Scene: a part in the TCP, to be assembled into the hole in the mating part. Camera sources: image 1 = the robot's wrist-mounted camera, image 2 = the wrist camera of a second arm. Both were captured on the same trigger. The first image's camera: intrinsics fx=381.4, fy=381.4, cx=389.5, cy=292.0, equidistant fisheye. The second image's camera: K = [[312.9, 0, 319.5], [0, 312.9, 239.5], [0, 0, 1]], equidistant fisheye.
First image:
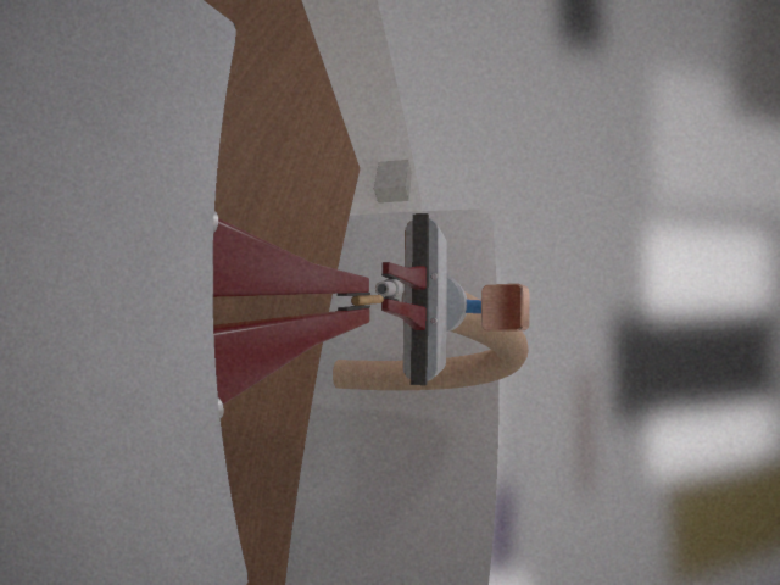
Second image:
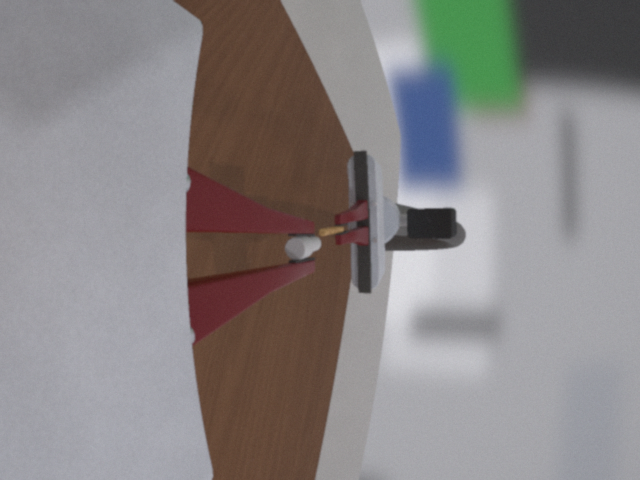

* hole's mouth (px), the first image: (382, 288)
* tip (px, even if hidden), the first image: (379, 299)
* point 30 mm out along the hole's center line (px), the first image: (362, 288)
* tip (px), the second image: (321, 232)
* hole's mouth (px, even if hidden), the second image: (314, 243)
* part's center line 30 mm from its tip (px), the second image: (339, 229)
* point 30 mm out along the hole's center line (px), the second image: (332, 237)
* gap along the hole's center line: 8.4 mm
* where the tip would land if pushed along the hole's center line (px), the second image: (316, 233)
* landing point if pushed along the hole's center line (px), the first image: (384, 298)

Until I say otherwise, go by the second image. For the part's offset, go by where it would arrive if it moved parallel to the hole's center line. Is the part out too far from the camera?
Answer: No

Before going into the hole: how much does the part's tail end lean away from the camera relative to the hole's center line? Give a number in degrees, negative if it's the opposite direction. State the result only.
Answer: -1

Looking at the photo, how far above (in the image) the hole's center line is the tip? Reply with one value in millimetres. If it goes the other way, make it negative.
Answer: 4.7

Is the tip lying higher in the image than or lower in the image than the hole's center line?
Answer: higher
